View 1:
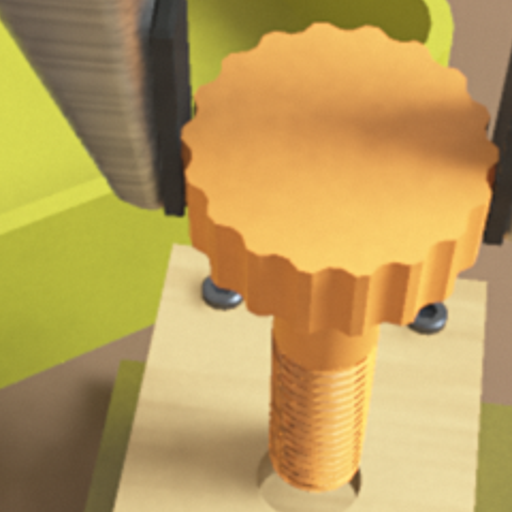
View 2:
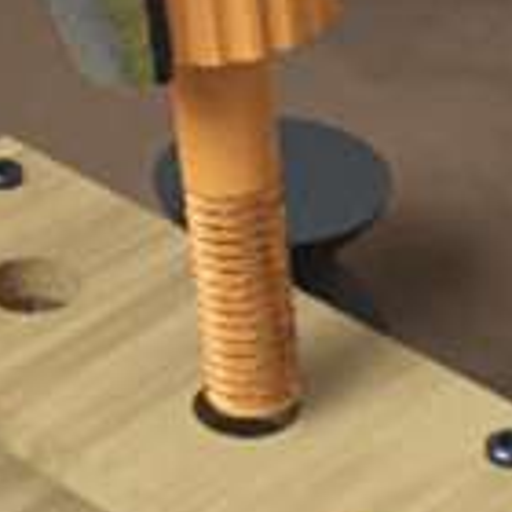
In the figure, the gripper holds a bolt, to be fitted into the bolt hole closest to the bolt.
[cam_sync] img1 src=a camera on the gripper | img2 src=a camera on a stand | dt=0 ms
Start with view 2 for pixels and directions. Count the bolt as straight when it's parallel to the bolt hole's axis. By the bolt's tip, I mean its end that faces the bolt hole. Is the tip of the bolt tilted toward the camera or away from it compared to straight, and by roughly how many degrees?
Toward the camera, 6°

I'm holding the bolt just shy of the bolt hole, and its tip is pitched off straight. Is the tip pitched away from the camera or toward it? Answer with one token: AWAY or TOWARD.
TOWARD

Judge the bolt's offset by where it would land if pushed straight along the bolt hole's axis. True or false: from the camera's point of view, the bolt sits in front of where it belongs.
True

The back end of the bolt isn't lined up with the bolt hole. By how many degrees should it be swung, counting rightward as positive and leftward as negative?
+6°

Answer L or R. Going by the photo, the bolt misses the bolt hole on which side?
R
